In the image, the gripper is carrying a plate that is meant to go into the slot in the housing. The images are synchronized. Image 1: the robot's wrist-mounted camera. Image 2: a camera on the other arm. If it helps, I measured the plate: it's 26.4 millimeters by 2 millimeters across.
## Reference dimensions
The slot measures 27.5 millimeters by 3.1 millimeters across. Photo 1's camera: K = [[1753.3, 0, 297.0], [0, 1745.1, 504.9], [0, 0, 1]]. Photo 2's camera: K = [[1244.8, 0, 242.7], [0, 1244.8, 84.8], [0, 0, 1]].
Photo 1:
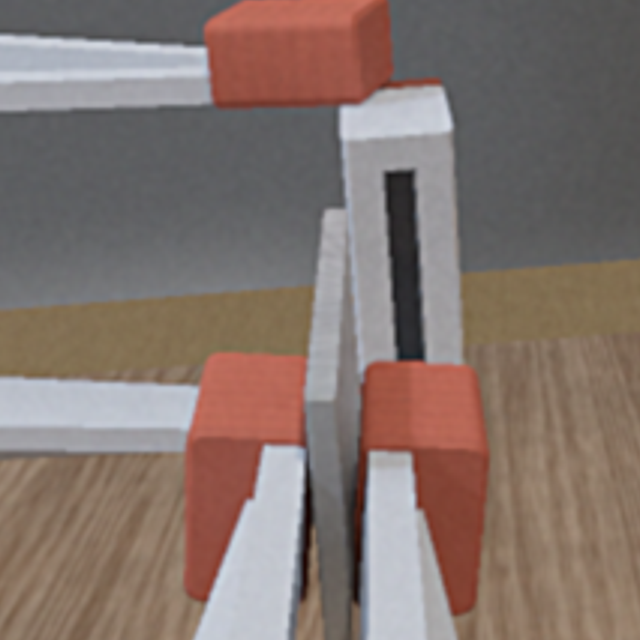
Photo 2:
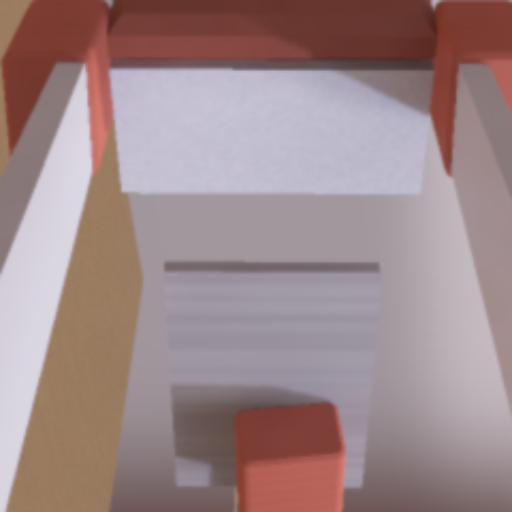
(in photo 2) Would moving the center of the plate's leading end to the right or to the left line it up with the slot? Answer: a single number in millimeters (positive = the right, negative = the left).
-0.3
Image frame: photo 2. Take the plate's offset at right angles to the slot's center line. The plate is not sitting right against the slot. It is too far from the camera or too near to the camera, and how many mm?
Too near to the camera, by 6.0 mm.
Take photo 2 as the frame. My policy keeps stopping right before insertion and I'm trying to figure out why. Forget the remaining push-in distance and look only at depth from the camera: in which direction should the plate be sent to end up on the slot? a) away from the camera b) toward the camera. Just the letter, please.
a
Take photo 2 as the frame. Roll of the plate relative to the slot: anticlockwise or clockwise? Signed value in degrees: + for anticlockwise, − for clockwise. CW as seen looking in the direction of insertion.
-1
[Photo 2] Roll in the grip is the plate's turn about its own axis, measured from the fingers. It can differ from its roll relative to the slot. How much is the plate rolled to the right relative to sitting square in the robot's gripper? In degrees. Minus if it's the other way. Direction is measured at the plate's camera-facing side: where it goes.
-6
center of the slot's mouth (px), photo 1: (407, 309)
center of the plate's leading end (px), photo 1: (345, 350)
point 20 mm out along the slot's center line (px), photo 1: (415, 383)
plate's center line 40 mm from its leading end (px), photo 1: (335, 548)
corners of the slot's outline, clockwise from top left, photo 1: (382, 170), (415, 168), (431, 438), (400, 440)
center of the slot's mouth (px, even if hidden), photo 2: (270, 165)
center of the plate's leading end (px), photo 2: (273, 266)
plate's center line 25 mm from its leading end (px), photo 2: (270, 396)
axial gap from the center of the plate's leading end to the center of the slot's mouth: 11.2 mm
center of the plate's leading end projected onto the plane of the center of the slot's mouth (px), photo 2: (273, 201)
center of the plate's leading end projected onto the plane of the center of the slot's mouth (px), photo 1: (345, 310)
